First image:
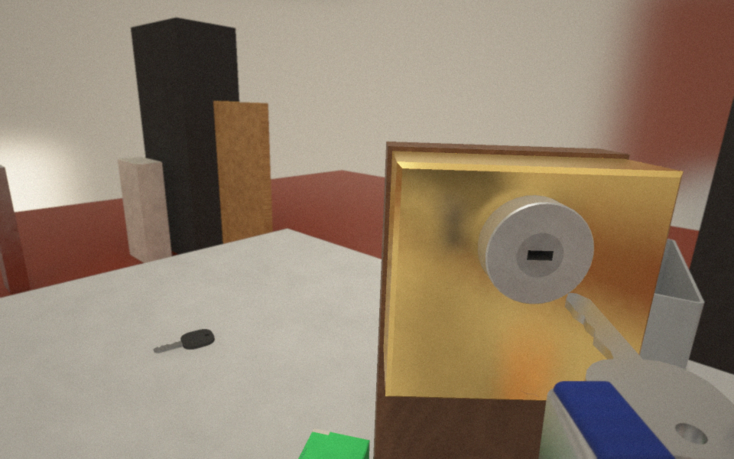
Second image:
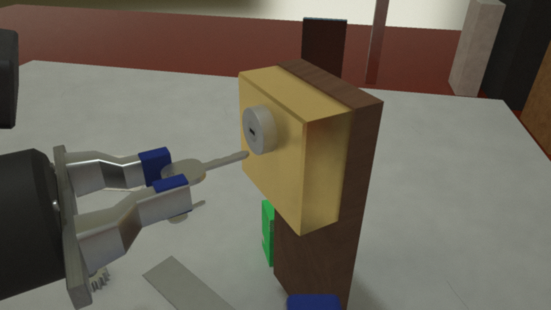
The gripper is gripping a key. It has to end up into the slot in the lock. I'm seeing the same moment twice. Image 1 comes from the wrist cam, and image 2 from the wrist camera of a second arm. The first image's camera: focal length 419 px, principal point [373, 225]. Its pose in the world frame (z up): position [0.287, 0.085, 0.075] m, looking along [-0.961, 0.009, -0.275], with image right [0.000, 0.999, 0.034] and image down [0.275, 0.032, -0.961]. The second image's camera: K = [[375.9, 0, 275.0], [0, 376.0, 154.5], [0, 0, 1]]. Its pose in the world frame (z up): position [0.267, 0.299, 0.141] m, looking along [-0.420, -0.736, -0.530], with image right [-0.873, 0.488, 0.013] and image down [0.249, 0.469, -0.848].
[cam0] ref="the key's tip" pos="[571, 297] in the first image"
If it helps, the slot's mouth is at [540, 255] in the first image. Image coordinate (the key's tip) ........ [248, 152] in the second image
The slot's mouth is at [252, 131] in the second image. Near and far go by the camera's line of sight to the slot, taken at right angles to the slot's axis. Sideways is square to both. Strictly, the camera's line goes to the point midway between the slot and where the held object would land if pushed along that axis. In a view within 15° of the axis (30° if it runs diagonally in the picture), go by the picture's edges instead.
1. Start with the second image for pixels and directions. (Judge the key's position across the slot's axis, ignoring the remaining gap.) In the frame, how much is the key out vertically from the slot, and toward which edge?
11.1 mm, toward the bottom edge
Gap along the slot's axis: 5.7 mm
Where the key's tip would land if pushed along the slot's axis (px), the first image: [561, 287]
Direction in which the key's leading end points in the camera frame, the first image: [0.04, -0.34, 0.94]
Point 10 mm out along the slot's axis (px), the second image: [236, 135]
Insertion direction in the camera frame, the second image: [0.87, -0.25, 0.42]

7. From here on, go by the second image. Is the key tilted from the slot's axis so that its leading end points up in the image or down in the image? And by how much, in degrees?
Up, 2.2 degrees

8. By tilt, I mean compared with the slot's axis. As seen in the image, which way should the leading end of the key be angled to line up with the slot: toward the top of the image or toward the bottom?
bottom
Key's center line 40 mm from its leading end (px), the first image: [672, 421]
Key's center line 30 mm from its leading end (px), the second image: [197, 169]

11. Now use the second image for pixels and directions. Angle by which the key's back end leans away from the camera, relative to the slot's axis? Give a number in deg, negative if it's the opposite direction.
3.9

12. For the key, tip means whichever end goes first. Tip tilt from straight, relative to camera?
3.9° toward the camera.
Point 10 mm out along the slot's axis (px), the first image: [556, 270]

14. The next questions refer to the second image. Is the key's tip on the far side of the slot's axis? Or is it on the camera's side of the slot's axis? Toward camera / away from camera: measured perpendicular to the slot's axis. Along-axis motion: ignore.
Camera's side

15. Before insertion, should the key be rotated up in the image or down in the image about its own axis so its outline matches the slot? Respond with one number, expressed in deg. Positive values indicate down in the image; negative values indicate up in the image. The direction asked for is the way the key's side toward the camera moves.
1.9
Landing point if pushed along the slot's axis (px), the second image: [257, 150]
